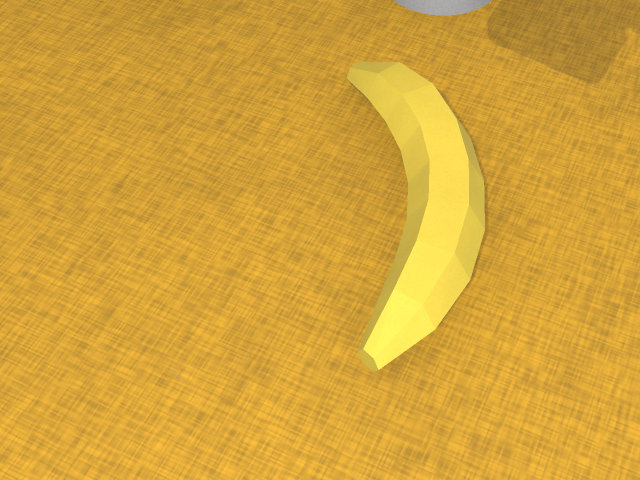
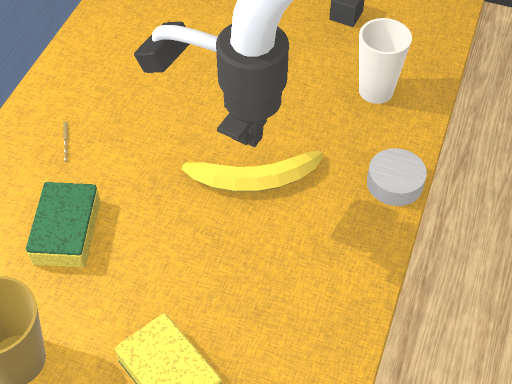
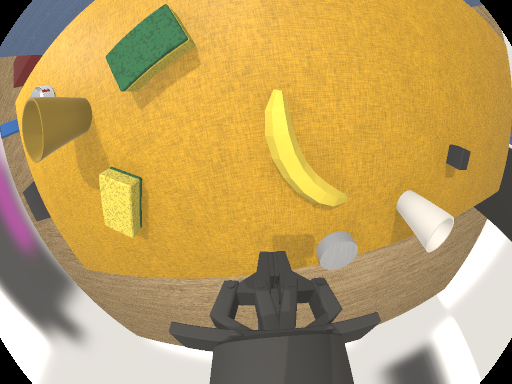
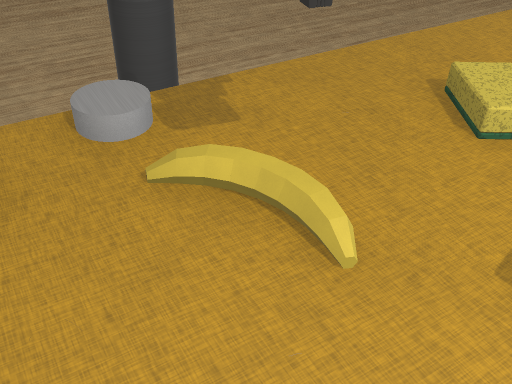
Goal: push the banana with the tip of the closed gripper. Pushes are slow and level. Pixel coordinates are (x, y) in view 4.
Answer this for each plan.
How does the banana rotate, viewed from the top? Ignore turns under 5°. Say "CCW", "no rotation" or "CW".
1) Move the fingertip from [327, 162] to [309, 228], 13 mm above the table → CW
